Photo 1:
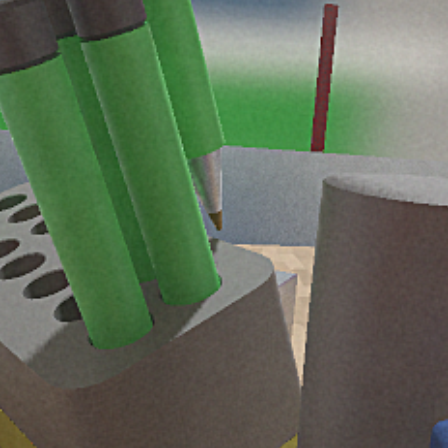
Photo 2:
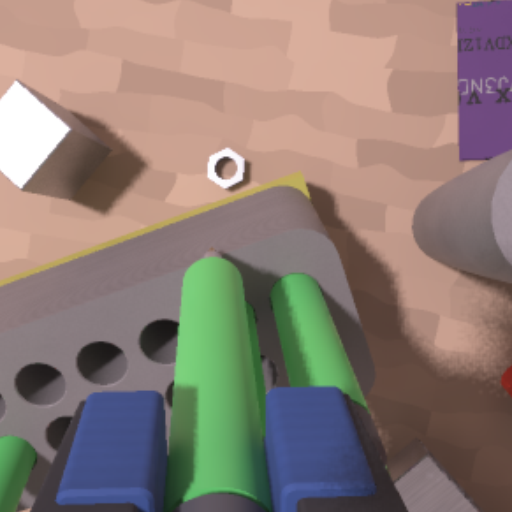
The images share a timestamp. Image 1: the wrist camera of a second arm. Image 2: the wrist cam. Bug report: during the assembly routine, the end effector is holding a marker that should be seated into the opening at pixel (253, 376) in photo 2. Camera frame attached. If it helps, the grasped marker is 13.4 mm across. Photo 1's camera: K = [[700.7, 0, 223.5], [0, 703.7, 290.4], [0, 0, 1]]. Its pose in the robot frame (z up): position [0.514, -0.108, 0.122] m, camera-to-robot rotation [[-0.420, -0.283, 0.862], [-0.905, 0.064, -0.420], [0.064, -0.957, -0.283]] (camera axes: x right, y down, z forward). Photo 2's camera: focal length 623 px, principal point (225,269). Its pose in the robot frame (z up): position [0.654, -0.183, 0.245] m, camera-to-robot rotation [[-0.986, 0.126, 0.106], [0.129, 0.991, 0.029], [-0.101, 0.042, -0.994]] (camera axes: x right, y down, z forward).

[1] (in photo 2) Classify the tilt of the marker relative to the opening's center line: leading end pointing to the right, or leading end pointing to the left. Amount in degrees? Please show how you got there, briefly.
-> Leading end at (212,250)
50 mm back along its center line: (214,347)
If it were straight, that would be at (214,347)
The difference has a component of 0.0 px to the left
At about 5.49 px/mm, that's 0.0 / 5.49 = 0.0 mm
Its rear end leans asin(0.0 / 50) = 0° that way
Final answer: 0 deg
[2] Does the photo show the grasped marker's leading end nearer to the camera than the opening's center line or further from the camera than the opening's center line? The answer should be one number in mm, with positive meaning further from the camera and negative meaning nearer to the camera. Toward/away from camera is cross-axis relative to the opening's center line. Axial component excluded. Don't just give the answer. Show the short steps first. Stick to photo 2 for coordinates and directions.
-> Photo 2: leading end at (212,250), opening at (253,376)
Photo 1: leading end at (219,229), opening at (81,304)
Let g be the gap along the axis, d the offset away from photo 2's camera, and s the offset to the right in photo 2
s ≈ -8.1 mm
In photo 2 it looks -32.9 mm out along the axis: 0.54 g + 0.84 d + 0.04 s = -32.9
In photo 1 it looks 5.2 mm out along the axis: 0.9 g - 0.02 d - 0.44 s = 5.2
Solving: g = 0.9 mm, d = -39.4 mm
Final answer: -39.4
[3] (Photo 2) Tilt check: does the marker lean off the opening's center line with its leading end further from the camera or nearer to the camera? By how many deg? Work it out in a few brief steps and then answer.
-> Leading end at (212,250)
50 mm back along its center line: (214,347)
If it were straight, that would be at (214,347)
The difference has a component of 0.0 px further from the camera
At about 4.81 px/mm, that's 0.0 / 4.81 = 0.0 mm
Its rear end leans asin(0.0 / 50) = 0° that way
Final answer: 0 deg
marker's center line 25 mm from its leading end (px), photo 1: (194,136)
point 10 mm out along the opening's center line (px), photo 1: (67,267)
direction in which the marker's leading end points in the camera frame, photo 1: [0.23, 0.85, 0.48]
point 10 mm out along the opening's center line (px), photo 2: (255,396)
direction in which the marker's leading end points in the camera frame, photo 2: [-0.03, -0.38, 0.92]
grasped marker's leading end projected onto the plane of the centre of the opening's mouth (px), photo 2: (211,248)
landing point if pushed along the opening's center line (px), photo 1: (220,233)
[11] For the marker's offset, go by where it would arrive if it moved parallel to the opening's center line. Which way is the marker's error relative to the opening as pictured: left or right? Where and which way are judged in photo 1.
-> Right
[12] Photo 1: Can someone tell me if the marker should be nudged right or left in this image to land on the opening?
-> It should be nudged left.
